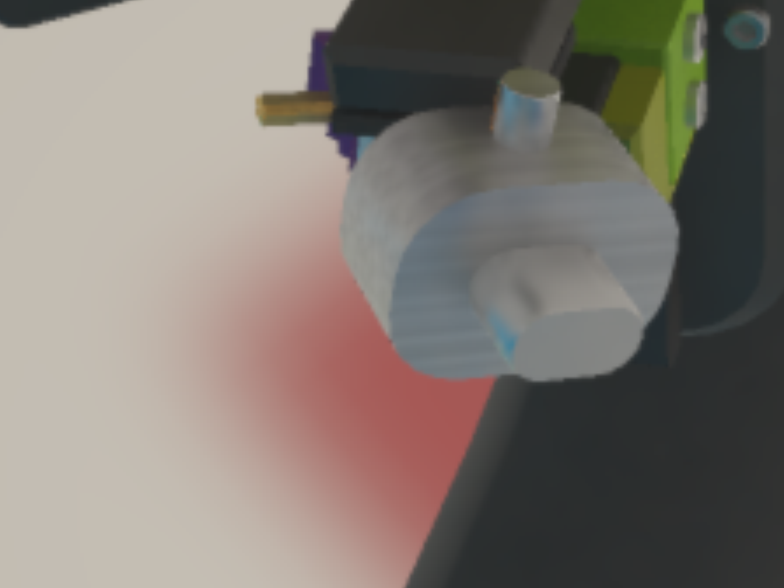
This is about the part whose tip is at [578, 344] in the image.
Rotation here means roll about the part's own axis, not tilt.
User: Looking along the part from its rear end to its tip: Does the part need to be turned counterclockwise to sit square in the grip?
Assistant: no
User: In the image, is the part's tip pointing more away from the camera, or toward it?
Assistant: toward
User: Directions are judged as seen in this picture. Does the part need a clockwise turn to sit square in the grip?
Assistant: no
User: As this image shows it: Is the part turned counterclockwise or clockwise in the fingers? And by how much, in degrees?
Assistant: 15.4° clockwise
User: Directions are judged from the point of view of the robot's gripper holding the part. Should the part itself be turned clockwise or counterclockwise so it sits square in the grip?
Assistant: clockwise
